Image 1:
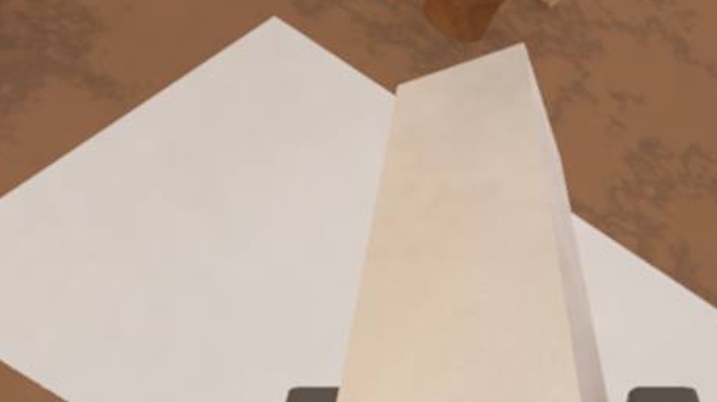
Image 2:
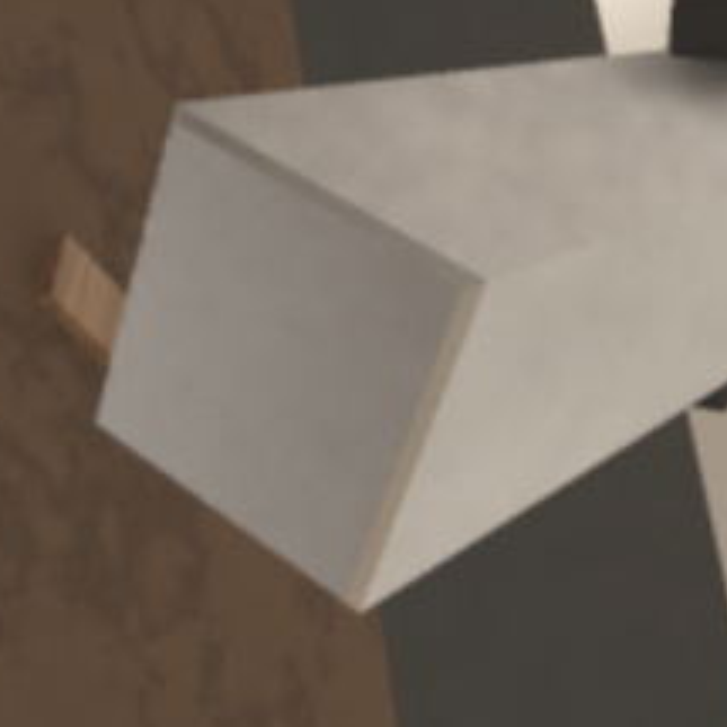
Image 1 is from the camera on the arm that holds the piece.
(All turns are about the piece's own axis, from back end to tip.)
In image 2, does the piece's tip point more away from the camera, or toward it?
toward

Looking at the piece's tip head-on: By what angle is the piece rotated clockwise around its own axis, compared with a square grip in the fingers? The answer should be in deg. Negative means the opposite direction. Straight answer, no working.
19

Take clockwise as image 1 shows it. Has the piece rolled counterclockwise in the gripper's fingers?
yes
